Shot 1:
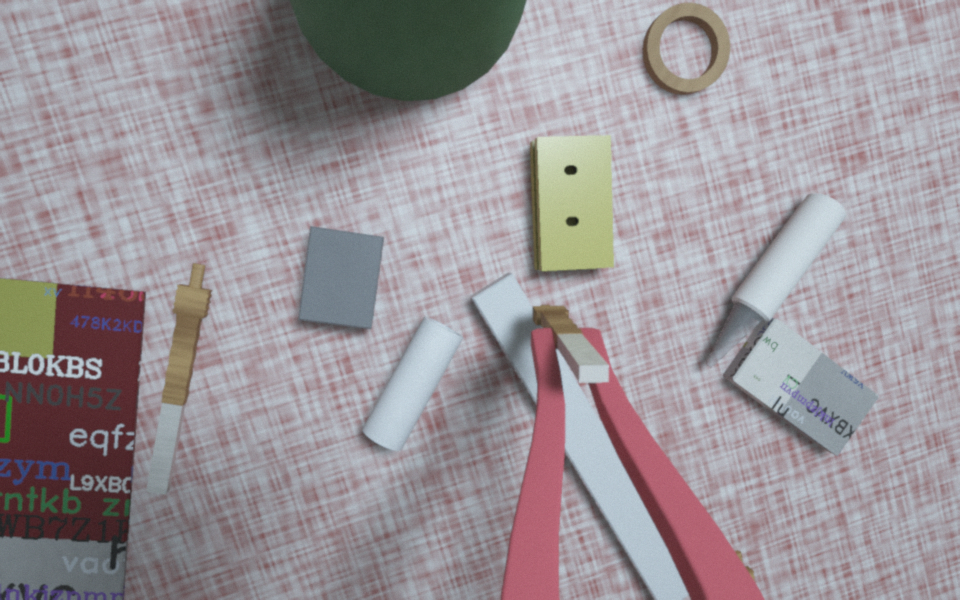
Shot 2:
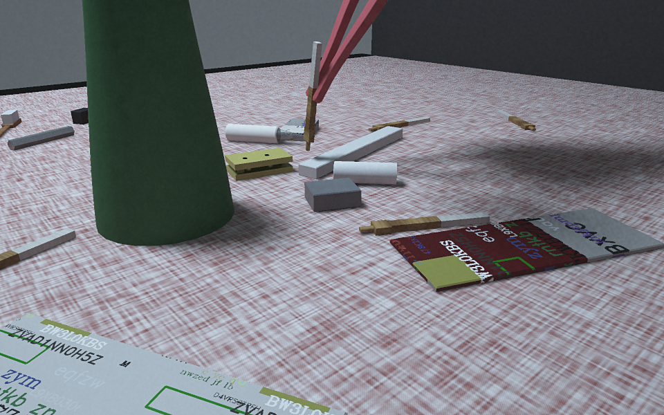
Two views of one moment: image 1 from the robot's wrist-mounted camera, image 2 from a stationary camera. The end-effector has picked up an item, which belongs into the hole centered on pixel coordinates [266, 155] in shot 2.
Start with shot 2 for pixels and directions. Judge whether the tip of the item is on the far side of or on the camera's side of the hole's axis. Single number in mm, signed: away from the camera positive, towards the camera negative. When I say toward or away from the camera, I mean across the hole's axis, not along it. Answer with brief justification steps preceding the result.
Shot 2: tip at (307, 150), hole at (266, 155)
Shot 1: tip at (544, 308), hole at (572, 221)
Let g be the gap along the axis, d the offset away from shot 2's camera, and s the offset to the right in shot 2
s ≈ 30.3 mm
In shot 2 it looks 2.6 mm out along the axis: 0.95 g + 0.3 d - 0.01 s = 2.6
In shot 1 it looks -11.2 mm out along the axis: 0.26 g + 0.88 d - 0.4 s = -11.2
Solving: g = 3.0 mm, d = 0.2 mm
So: 0.2
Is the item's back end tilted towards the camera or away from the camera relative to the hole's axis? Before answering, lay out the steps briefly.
If it were straight, the item would be seen about 73° from end-on
It's seen about 70° from end-on
Its back end leans 73 - 70 = 3° towards the camera, so its tip points away from the camera
So: Towards
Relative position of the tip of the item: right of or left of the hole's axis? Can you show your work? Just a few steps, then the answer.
Tip at (307, 150), hole at (266, 155)
Gap along the axis ≈ 3.0 mm
Pushed straight in, it lands at (307, 154)
Its miss has a component of 40.8 px right
Scale that way ≈ 1.35 px/mm
Offset = 40.8 / 1.35 = 30.2 mm
So: Right
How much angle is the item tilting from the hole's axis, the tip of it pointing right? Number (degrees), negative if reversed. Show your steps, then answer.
Tip at (307, 150)
50 mm back along its center line: (313, 82)
If it were straight, that would be at (306, 81)
The difference has a component of 7.3 px right
At about 1.42 px/mm, that's 7.3 / 1.42 = 5.1 mm
Its back end leans asin(5.1 / 50) = 6° that way, so its tip points left
So: -6
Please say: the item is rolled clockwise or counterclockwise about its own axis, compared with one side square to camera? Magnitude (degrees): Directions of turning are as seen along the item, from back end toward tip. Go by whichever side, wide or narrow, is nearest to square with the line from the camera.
Unclear from this view: probably between 30° clockwise and 55° counterclockwise. A closer look or another angle would help.
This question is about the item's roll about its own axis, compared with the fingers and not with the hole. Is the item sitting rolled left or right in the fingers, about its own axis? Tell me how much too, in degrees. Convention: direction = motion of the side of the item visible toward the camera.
0°
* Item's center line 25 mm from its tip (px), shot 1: (556, 323)
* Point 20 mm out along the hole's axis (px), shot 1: (589, 219)
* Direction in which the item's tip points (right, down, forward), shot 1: [-0.03, -0.16, 0.99]
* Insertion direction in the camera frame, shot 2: [0.00, 0.92, 0.40]
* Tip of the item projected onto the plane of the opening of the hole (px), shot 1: (542, 307)
